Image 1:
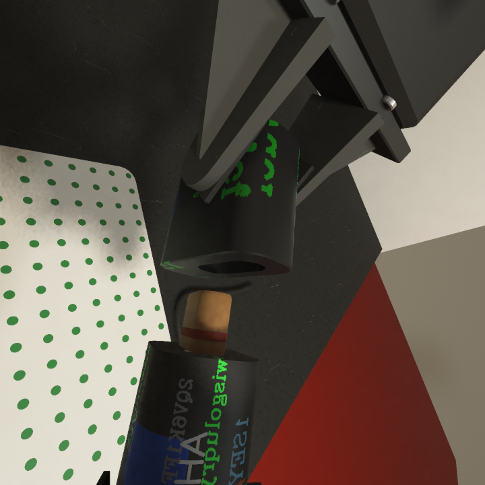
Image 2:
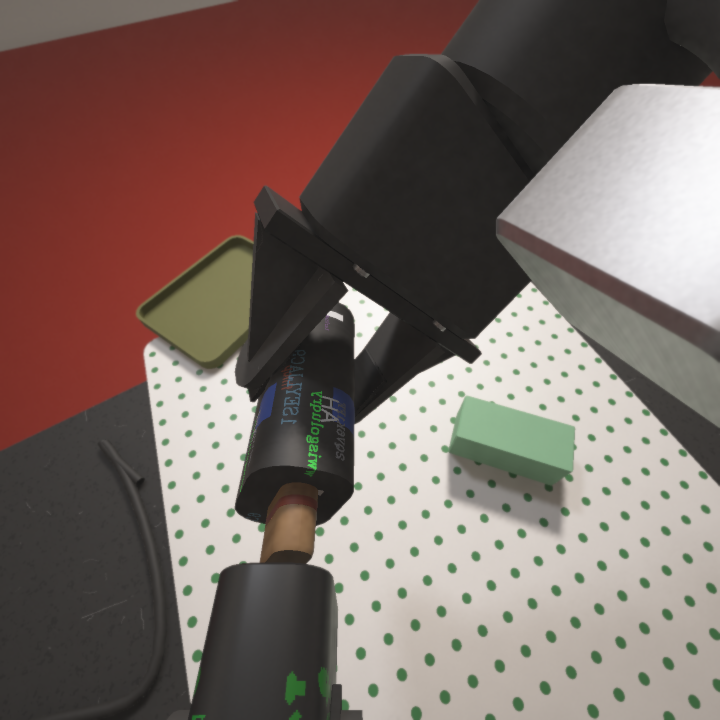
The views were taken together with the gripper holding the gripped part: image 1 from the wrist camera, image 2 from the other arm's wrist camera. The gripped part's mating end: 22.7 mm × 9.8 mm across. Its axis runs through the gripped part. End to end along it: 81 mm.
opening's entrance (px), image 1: (229, 268)
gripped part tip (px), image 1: (208, 294)
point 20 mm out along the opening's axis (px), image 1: (218, 343)
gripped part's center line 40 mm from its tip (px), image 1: (182, 452)
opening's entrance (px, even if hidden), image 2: (282, 587)
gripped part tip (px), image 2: (284, 564)
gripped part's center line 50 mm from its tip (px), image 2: (304, 398)
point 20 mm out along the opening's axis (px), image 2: (293, 494)
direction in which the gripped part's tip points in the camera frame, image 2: [0.00, 0.72, -0.69]
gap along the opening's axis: 7.2 mm
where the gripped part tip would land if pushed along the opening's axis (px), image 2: (280, 599)
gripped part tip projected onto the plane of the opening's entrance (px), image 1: (212, 271)
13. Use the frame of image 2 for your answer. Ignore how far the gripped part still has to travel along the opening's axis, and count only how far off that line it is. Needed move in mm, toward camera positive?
9.9 mm
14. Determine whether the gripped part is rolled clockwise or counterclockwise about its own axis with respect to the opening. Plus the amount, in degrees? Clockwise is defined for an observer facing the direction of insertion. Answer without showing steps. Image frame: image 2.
counterclockwise, 22.8 degrees
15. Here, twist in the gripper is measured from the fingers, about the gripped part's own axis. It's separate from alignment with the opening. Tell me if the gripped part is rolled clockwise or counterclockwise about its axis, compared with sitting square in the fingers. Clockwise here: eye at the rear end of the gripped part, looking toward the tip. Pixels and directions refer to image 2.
clockwise
